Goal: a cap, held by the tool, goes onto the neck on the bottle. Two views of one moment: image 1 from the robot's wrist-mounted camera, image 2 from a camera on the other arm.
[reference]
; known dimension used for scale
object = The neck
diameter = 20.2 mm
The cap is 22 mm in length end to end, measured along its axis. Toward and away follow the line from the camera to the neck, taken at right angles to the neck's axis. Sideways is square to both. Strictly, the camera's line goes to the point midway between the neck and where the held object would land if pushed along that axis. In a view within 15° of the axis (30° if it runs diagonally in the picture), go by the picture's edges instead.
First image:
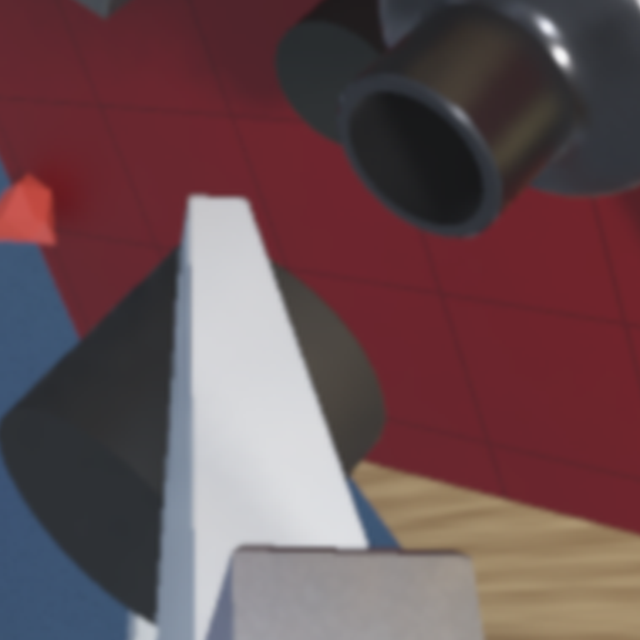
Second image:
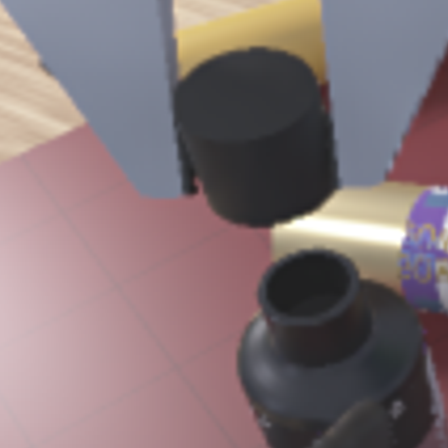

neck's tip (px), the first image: x=414, y=159
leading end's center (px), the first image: x=270, y=347
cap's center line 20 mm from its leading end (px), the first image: x=125, y=507
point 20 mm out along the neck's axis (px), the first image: x=293, y=278
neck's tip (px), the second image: x=308, y=285
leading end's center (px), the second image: x=274, y=180
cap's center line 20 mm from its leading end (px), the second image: x=248, y=102
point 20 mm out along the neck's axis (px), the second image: x=284, y=220
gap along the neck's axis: 27.6 mm
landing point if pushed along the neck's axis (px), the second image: x=306, y=272
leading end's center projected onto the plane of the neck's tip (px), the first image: x=441, y=174

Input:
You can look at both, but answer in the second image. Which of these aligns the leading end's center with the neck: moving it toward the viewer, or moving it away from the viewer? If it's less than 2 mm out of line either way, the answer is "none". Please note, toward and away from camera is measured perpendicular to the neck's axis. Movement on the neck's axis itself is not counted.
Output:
toward

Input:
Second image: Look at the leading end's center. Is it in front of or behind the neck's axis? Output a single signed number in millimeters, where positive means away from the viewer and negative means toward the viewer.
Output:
3.2

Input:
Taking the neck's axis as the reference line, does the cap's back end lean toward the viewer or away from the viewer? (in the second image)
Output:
away
